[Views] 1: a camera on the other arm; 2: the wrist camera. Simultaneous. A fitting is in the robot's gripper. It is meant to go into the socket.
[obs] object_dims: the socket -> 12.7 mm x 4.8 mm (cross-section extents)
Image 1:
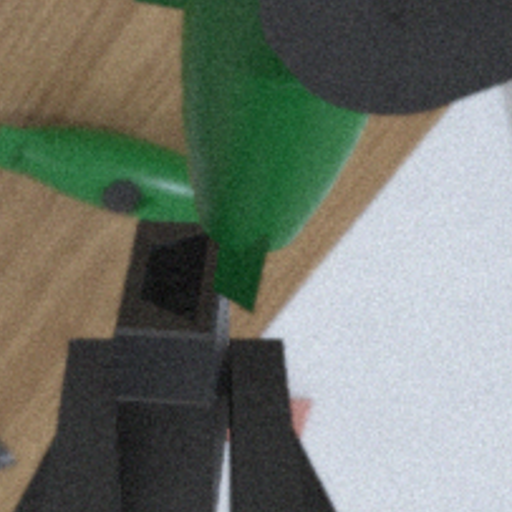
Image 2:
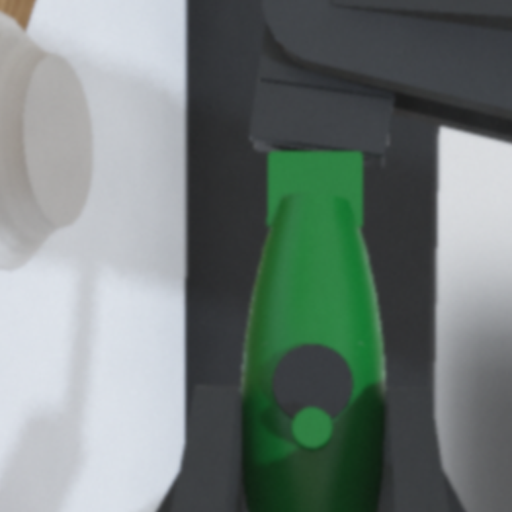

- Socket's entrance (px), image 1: (174, 273)
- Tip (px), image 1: (238, 266)
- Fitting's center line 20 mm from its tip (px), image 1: (279, 72)
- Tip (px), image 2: (315, 156)
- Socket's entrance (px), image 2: (317, 154)
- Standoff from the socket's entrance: 1 mm
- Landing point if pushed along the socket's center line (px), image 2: (317, 146)
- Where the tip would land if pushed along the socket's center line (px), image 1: (237, 278)
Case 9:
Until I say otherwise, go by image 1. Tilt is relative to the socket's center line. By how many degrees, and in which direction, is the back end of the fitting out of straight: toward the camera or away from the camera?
9°, toward the camera
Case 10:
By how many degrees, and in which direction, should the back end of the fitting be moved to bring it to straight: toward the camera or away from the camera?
9°, away from the camera
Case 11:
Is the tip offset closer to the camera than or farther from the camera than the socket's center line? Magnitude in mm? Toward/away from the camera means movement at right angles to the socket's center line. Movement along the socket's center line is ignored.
Closer, 1 mm
